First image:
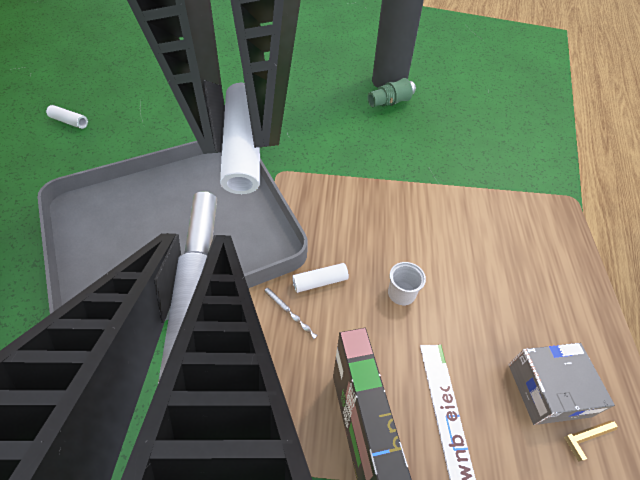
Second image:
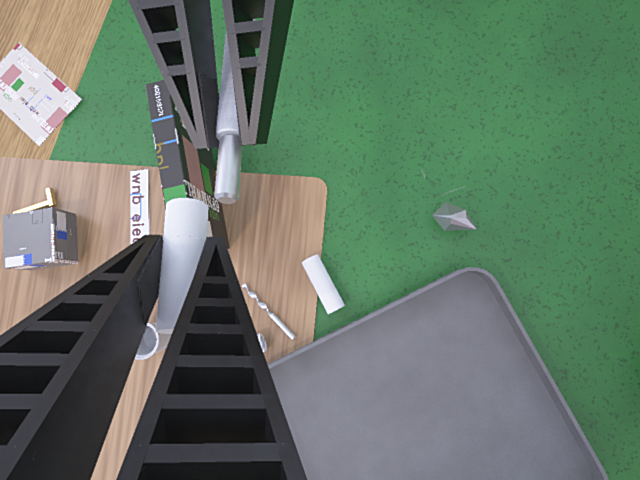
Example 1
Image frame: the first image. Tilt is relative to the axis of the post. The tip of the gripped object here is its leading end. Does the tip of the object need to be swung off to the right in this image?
No.
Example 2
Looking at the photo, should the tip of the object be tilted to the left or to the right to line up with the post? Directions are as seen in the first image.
To the left.
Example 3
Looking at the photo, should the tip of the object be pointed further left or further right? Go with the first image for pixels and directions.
It should be pointed further left.
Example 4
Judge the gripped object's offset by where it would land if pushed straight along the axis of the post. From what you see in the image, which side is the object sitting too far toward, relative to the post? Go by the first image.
The right
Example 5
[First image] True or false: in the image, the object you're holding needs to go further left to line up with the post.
True
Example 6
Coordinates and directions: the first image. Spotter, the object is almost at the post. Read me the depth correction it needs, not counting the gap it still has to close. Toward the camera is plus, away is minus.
-6 mm
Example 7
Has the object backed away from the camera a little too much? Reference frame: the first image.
No
